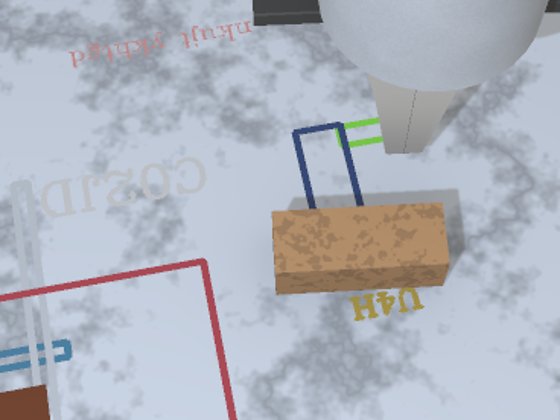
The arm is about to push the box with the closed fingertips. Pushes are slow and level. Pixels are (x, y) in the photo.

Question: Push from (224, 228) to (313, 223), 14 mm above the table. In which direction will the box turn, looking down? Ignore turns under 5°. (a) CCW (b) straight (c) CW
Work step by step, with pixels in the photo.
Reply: In the photo, it goes mostly right.
The center of mass is at (358, 248).
The push's line passes above the center of mass.
Pushing right, above the center of mass, turns it clockwise.
Answer: c
